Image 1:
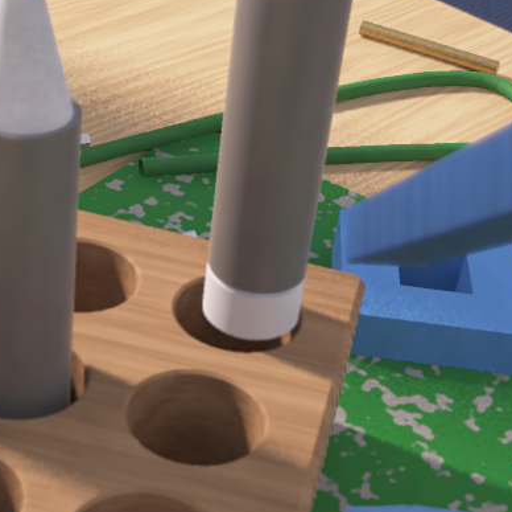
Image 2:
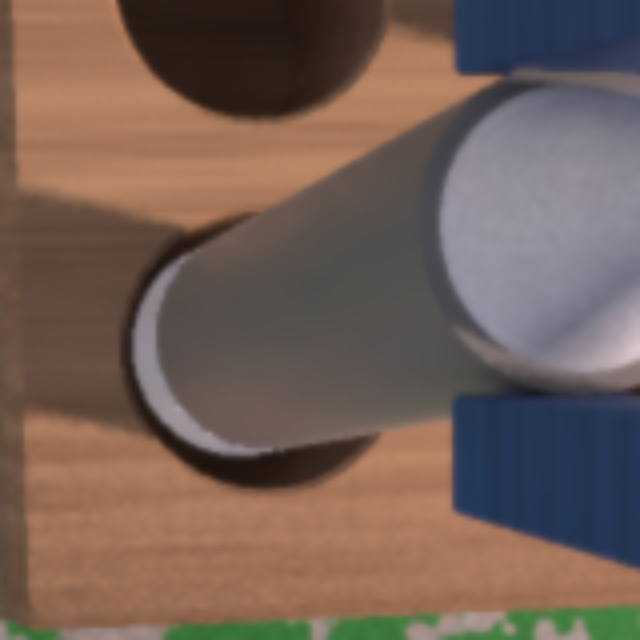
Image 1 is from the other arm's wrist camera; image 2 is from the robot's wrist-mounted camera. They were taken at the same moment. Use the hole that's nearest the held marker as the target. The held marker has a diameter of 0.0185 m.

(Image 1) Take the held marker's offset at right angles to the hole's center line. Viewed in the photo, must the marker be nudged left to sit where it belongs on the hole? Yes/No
Yes
